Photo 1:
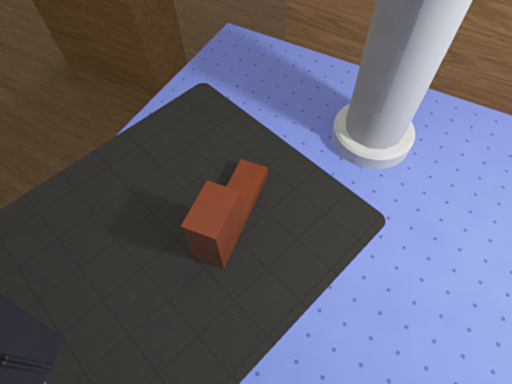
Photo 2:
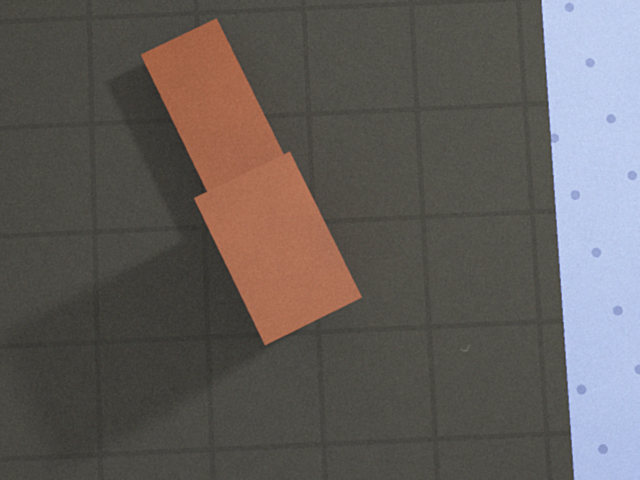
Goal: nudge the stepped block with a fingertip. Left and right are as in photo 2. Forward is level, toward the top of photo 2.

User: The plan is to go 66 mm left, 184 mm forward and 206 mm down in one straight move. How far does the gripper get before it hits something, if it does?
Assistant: All the way
